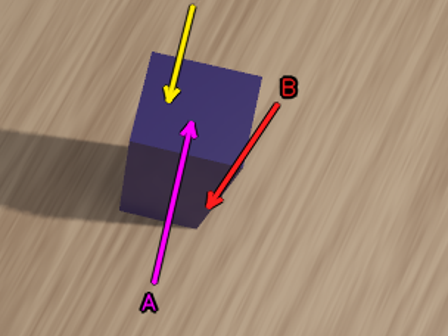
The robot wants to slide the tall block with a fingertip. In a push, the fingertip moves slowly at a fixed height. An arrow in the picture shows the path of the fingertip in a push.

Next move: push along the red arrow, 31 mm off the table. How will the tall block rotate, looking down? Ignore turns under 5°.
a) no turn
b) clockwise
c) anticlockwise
b
